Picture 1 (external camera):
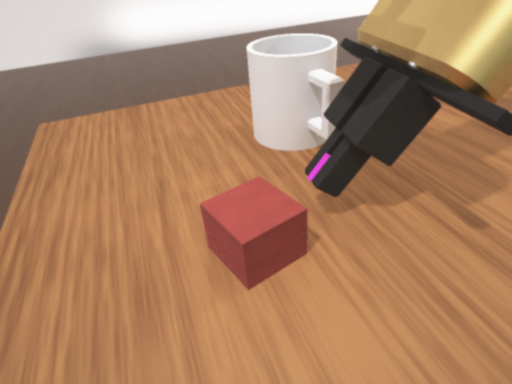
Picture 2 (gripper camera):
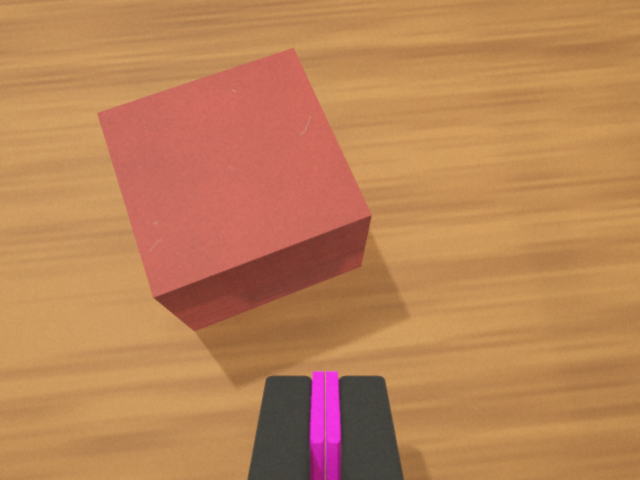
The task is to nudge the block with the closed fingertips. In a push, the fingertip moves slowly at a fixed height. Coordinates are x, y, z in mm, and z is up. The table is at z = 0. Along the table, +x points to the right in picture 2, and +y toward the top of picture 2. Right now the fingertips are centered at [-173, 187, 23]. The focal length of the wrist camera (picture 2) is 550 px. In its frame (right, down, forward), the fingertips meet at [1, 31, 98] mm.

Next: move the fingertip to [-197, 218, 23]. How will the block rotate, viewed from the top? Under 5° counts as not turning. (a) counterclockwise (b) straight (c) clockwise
c
